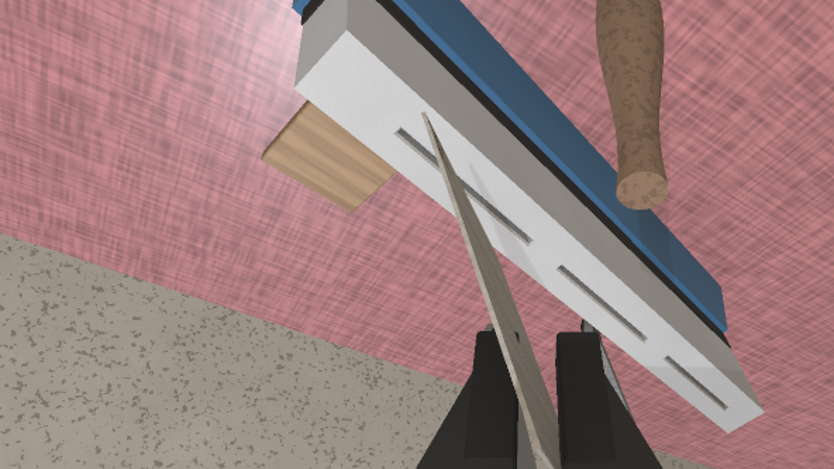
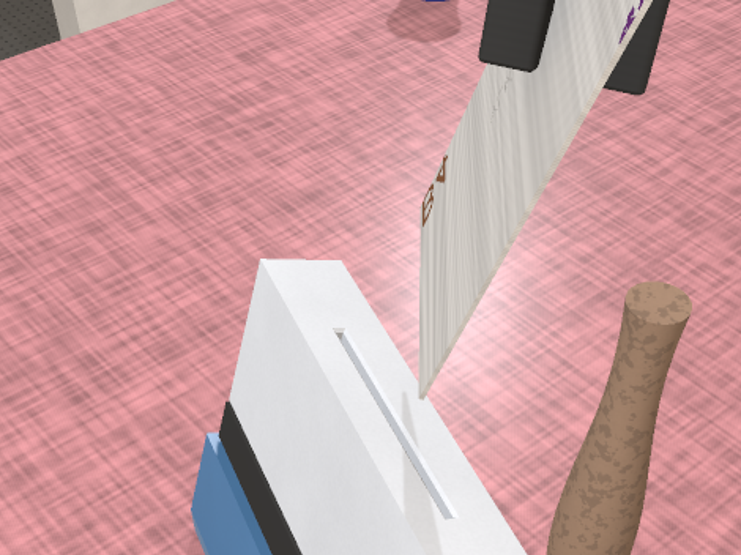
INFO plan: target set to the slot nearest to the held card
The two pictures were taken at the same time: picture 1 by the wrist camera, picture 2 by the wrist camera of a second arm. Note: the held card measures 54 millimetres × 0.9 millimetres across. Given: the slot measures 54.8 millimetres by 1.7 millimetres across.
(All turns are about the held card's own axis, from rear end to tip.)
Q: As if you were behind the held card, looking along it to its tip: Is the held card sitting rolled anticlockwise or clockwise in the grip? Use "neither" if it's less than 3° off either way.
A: anticlockwise
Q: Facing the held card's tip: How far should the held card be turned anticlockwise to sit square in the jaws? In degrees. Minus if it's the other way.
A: 16
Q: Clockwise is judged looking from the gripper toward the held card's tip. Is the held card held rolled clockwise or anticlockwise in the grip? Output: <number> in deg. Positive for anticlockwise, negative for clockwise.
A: 16
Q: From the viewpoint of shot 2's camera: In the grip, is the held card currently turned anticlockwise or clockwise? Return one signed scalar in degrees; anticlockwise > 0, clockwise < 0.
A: 16
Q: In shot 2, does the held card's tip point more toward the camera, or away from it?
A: away
